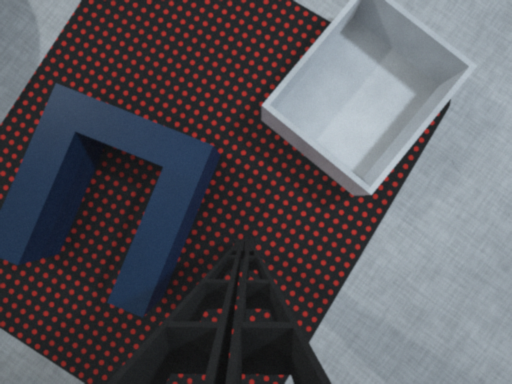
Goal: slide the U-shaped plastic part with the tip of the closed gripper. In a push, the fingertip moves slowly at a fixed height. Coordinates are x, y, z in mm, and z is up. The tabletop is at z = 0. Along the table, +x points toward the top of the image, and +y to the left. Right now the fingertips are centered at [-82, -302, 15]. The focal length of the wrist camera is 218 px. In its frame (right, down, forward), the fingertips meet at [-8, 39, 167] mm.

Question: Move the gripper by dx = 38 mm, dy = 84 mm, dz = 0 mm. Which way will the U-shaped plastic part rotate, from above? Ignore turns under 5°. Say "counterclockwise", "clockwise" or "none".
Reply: none
